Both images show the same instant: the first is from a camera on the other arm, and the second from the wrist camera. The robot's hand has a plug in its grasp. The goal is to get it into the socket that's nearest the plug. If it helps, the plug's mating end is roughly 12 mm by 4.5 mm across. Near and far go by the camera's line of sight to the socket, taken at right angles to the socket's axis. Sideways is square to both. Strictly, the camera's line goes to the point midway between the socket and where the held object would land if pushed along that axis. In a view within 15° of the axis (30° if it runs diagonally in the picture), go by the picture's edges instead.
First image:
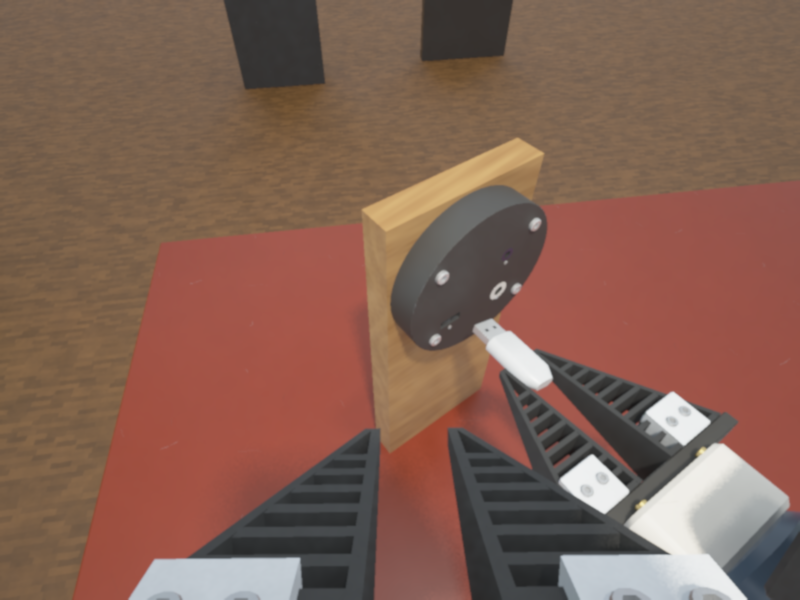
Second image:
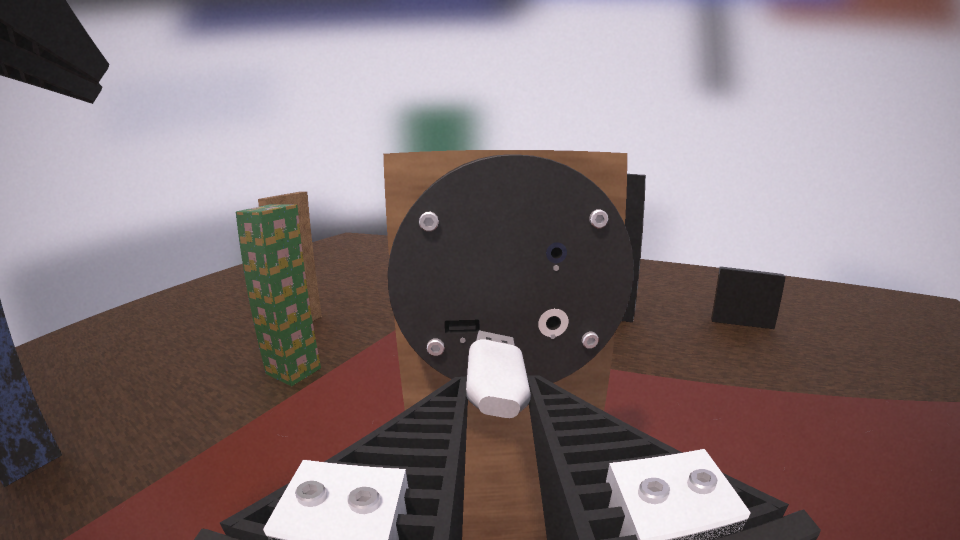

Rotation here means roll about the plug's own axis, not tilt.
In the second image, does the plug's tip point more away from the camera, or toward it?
away

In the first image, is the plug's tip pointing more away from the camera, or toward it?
away

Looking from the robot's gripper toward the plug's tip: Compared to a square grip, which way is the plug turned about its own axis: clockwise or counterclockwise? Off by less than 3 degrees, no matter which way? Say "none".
clockwise
